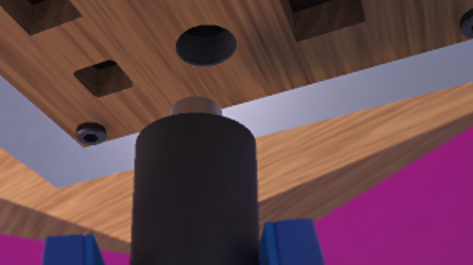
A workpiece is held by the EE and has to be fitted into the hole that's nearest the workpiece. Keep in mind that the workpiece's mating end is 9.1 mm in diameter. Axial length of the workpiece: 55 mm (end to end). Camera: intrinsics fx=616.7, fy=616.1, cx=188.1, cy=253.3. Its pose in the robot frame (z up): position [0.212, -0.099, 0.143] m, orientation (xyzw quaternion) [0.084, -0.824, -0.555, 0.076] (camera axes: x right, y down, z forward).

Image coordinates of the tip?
(196, 111)

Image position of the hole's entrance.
(206, 46)

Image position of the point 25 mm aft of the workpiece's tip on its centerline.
(195, 244)

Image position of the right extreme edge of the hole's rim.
(235, 44)

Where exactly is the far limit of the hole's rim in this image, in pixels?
(206, 65)

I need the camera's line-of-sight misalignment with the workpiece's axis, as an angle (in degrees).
55°

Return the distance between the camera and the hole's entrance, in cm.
11.3 cm

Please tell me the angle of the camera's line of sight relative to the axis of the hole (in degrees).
50°

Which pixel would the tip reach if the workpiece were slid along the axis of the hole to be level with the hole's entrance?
(193, 62)

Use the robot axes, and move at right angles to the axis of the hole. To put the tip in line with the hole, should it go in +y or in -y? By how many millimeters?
-y, 5 mm

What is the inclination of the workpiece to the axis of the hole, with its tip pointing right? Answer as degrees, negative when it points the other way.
2

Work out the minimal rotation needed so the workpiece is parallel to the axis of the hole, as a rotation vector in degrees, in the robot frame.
[1, -2, 0]

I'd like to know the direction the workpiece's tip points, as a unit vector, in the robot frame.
[-0.04, -0.01, -1.00]

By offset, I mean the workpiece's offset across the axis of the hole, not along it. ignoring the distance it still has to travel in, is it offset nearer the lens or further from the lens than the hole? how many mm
further from the lens, 4 mm

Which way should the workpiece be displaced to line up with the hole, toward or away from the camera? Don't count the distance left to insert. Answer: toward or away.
toward

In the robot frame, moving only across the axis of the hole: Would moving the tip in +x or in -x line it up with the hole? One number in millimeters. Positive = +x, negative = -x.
-1
